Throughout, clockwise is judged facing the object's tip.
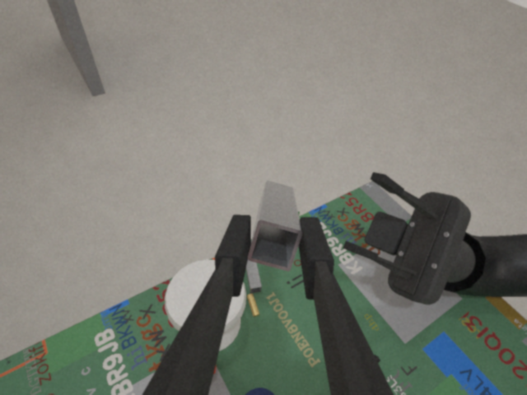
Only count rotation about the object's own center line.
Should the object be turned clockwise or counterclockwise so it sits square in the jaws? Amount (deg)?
Clockwise, 14 deg

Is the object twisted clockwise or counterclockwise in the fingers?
Counterclockwise
